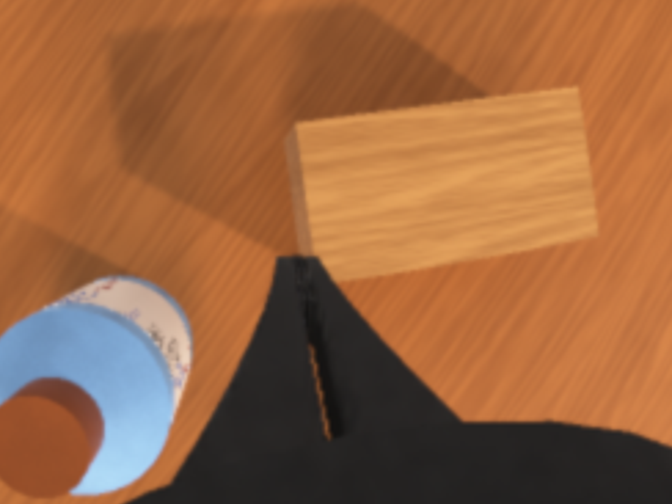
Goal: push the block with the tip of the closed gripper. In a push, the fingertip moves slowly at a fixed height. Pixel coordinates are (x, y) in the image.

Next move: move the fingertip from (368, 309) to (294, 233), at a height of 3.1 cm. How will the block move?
It slides, and turns clockwise by about 15° (seen from above).
